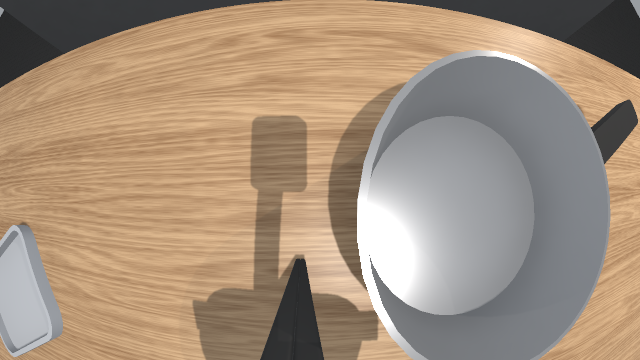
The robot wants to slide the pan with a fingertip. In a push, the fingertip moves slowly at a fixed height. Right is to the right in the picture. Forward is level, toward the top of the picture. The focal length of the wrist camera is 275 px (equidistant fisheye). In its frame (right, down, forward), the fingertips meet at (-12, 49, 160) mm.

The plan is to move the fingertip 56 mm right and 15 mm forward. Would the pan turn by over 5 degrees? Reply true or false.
false
